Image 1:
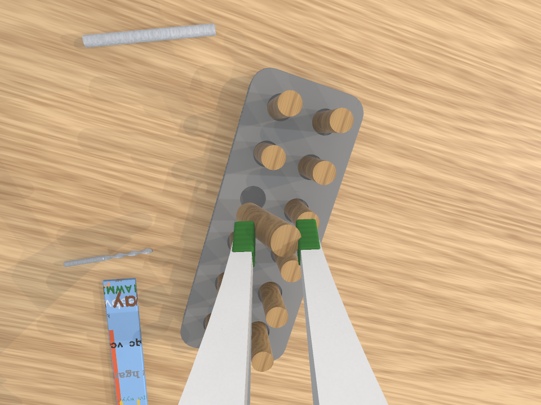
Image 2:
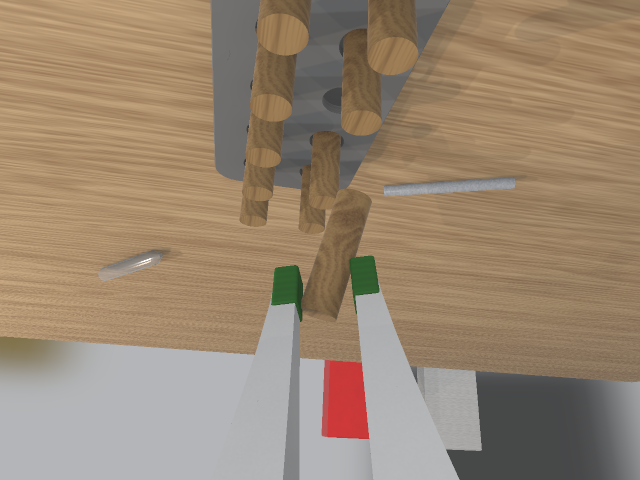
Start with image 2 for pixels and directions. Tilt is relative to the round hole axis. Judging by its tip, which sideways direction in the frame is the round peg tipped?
Right
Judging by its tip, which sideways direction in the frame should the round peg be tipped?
Left
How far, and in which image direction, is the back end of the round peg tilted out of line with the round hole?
15° to the left
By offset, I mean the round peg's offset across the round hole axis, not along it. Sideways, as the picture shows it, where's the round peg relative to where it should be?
Too far right
